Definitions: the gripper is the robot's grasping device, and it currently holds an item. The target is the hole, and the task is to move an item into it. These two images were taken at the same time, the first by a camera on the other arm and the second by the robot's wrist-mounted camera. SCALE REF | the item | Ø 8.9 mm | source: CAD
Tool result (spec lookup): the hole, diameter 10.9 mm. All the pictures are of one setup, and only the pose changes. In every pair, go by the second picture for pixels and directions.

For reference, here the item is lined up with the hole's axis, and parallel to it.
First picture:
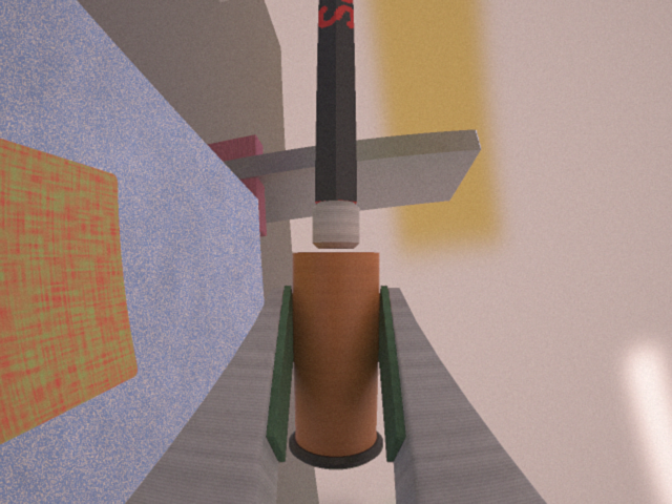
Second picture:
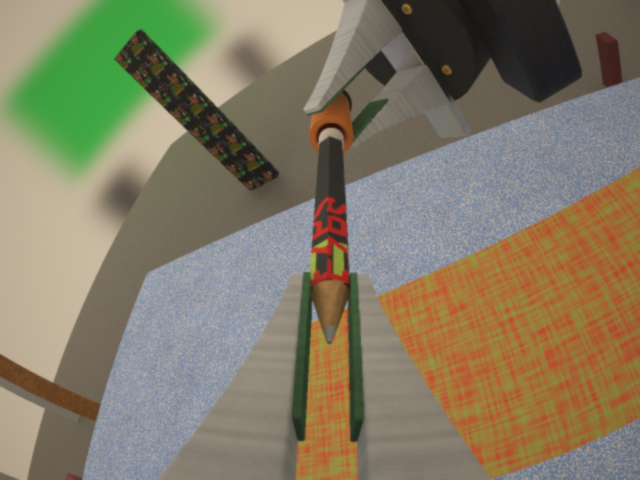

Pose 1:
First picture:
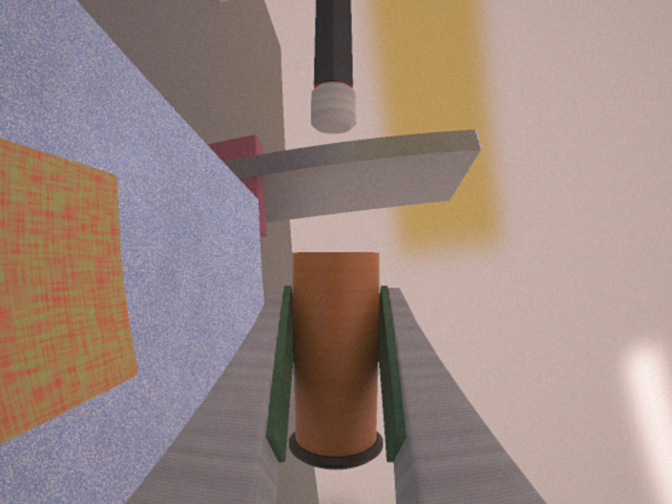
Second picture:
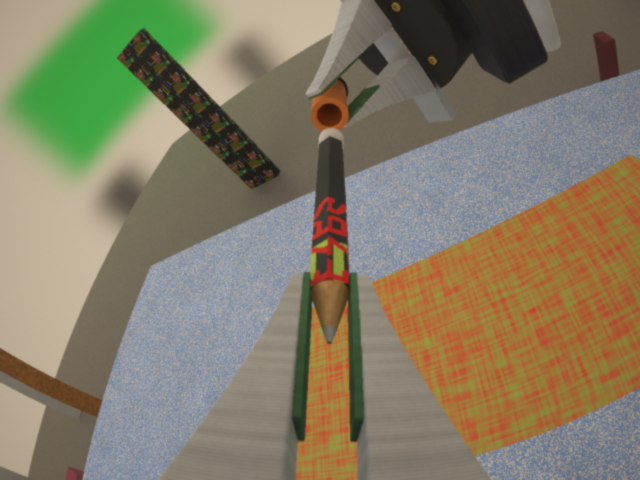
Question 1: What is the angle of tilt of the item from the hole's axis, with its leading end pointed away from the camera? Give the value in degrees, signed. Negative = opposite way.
0

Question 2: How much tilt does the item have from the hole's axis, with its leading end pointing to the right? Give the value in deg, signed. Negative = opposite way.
0
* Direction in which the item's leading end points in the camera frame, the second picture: [0.03, -0.65, 0.76]

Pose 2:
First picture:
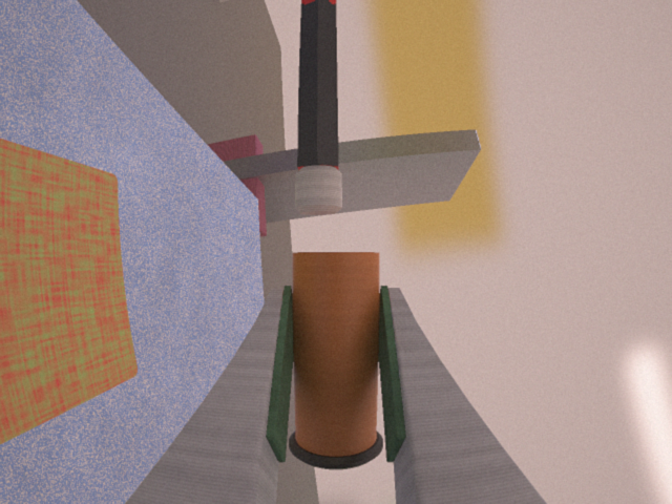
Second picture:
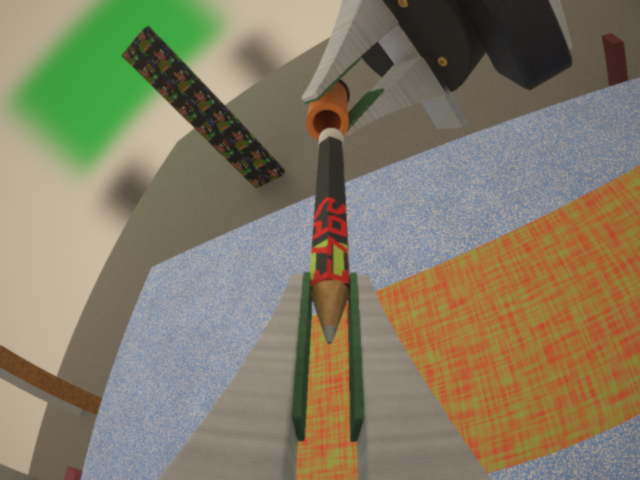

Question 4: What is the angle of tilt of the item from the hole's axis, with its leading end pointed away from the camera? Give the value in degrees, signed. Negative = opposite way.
0

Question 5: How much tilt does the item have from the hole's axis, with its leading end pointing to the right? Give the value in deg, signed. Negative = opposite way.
-1
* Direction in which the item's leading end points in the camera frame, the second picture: [0.03, -0.65, 0.76]
